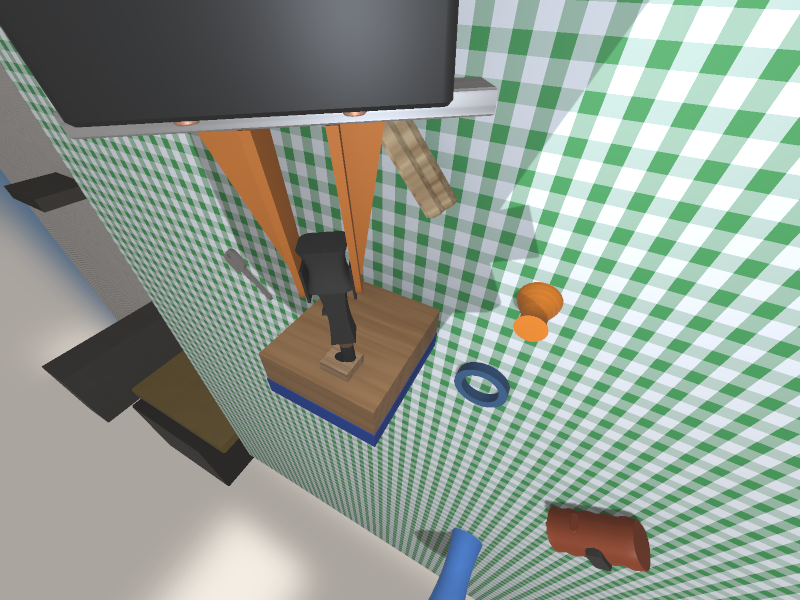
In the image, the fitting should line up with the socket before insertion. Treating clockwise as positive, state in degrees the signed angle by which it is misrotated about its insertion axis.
-32°
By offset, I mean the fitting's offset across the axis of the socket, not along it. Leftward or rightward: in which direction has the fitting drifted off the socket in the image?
Rightward
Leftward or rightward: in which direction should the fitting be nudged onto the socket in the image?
Leftward
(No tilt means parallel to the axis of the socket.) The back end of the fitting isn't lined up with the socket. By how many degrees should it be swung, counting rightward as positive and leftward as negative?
+5°
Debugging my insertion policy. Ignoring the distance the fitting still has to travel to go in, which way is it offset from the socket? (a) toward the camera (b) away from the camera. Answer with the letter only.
a
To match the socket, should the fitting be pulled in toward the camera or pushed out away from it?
Pushed out
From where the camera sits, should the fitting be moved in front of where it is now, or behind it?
behind
